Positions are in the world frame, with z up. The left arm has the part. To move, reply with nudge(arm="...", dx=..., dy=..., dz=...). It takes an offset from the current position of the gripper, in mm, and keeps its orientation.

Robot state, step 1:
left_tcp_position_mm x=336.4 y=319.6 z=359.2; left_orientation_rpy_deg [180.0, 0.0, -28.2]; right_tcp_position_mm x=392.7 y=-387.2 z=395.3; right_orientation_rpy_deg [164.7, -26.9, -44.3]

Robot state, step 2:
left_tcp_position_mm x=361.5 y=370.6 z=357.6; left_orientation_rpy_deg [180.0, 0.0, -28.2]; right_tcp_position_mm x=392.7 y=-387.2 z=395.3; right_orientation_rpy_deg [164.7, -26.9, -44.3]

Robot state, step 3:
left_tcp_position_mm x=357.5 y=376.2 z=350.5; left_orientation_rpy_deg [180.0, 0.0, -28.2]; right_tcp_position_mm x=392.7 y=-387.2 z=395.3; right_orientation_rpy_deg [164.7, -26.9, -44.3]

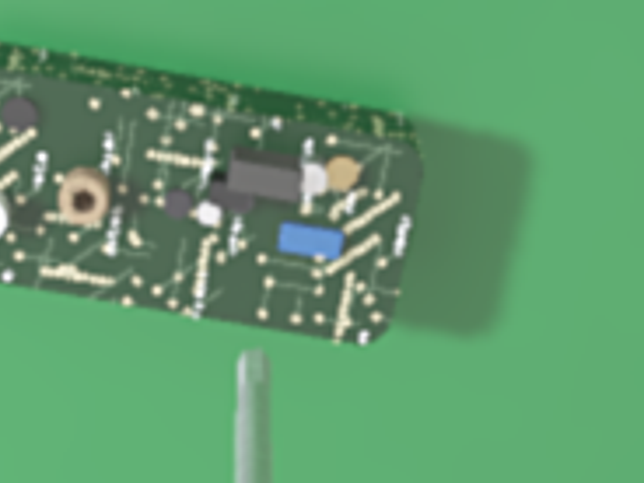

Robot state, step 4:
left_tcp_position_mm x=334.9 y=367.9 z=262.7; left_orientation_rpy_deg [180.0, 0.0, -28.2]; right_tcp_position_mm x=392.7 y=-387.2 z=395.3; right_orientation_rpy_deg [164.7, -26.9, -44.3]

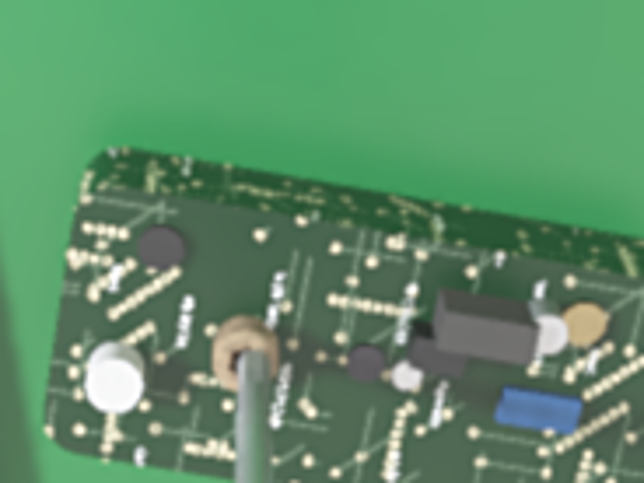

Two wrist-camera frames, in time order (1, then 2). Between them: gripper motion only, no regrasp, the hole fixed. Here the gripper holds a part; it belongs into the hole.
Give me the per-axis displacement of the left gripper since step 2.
x=-26.6 y=-2.7 z=-94.9
